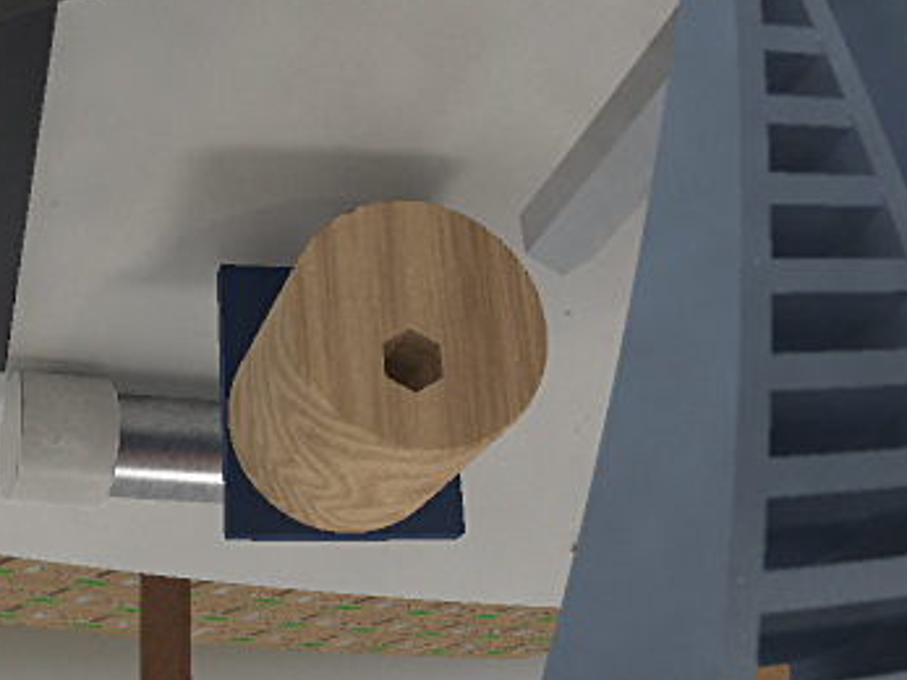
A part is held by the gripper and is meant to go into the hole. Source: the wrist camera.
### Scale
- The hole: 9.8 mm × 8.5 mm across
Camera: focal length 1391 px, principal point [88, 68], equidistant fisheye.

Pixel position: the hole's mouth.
[412, 360]

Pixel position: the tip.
[554, 239]

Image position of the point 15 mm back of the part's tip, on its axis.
[622, 157]

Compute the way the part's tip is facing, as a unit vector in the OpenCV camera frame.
[-0.14, 0.58, 0.81]

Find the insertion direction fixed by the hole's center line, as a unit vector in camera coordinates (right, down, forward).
[-0.10, 0.55, 0.83]

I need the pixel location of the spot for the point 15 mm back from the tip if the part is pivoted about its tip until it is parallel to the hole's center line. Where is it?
[617, 161]

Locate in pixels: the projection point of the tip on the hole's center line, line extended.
[592, 132]

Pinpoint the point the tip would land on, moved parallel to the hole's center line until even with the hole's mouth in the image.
[374, 444]

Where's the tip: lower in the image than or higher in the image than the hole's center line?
Lower

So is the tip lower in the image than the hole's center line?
Yes

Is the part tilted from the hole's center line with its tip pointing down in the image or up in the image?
Down

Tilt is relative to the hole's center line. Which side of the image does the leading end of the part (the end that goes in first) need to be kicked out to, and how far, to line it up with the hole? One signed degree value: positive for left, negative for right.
-2°

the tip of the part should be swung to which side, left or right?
right

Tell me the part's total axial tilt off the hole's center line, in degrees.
3
